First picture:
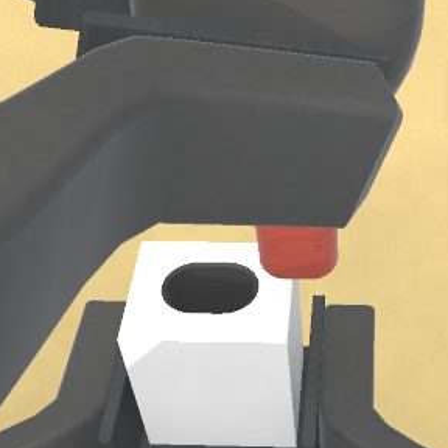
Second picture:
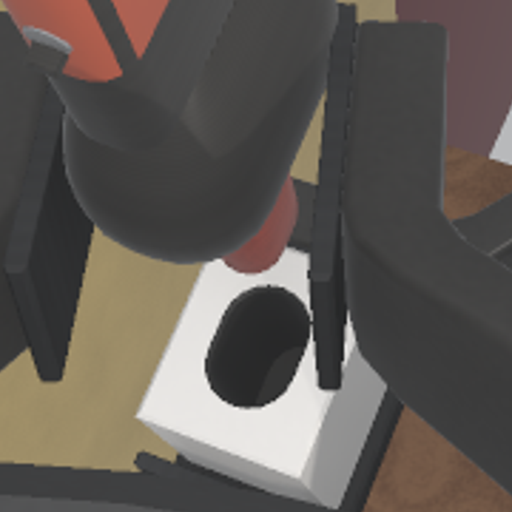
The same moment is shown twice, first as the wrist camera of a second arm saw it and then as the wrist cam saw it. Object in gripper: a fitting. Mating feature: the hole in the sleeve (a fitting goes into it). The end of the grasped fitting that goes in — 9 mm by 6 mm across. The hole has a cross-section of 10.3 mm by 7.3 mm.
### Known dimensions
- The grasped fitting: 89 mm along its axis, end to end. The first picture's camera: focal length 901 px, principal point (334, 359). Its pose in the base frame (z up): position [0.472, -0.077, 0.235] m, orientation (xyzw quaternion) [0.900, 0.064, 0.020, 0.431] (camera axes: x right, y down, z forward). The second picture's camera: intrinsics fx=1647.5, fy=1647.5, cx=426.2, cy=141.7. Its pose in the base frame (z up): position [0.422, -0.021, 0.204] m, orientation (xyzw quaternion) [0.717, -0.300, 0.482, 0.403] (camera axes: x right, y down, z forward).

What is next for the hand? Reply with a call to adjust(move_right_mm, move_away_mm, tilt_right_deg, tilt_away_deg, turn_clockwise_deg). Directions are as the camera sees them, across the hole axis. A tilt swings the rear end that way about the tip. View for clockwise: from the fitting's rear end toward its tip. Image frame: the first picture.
adjust(-10.4, -2.3, 1, 5, 0)
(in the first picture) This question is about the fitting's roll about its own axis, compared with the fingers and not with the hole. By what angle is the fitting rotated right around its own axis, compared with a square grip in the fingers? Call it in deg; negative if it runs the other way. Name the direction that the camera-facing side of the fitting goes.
-19.2
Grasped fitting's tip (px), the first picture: (298, 260)
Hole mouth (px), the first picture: (210, 287)
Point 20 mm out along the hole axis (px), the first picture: (184, 142)
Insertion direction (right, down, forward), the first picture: [0.02, 0.63, 0.78]
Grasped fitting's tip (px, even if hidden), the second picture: (258, 227)
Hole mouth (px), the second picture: (258, 346)
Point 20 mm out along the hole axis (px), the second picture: (207, 278)
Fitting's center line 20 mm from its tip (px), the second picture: (230, 151)
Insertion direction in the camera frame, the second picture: [0.10, 0.37, 0.92]
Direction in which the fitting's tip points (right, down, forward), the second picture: [0.01, 0.34, 0.94]
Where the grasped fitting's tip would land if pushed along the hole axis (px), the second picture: (259, 228)
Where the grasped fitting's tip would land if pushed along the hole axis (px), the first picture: (299, 262)
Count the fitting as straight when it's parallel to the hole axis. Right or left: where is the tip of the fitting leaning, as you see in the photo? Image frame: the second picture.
left
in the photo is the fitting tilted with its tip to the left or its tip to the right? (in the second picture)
left
